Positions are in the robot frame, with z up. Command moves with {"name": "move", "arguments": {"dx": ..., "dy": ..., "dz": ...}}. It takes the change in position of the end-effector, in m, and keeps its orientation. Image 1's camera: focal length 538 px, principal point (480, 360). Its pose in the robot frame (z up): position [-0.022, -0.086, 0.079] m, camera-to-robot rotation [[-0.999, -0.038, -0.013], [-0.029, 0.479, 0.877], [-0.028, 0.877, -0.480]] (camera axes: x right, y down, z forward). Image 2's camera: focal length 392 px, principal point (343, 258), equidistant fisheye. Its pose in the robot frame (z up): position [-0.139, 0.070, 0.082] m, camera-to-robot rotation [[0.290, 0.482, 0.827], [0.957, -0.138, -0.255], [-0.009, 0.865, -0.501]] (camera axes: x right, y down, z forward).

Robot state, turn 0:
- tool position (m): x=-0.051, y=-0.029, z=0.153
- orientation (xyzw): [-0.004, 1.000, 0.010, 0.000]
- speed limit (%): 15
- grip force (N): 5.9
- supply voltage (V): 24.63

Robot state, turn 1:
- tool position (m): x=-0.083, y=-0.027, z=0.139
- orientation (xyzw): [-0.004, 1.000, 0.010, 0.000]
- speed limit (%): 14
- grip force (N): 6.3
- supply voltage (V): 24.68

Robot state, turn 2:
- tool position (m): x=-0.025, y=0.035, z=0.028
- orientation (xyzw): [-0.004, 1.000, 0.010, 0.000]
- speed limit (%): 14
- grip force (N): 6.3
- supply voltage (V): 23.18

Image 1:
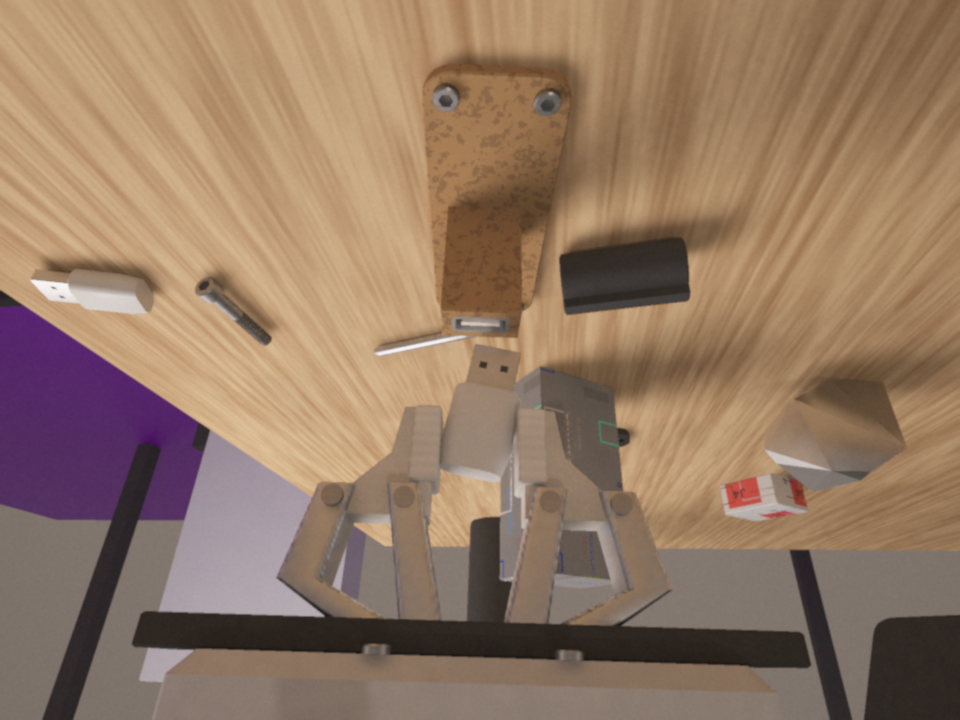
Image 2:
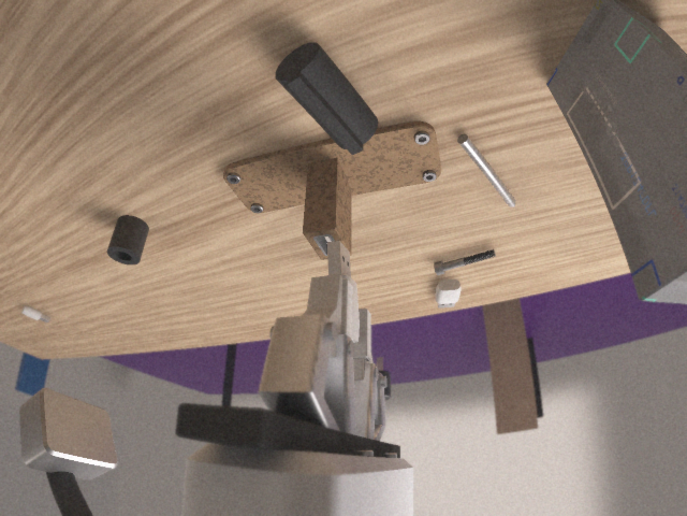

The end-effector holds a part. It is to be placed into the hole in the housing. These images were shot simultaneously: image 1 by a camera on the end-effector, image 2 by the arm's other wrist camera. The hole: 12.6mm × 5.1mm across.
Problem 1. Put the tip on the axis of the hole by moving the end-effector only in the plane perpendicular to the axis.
{"name": "move", "arguments": {"dx": 0.005, "dy": -0.006, "dz": 0.000}}
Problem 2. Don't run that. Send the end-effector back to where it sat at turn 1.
{"name": "move", "arguments": {"dx": -0.058, "dy": -0.062, "dz": 0.111}}
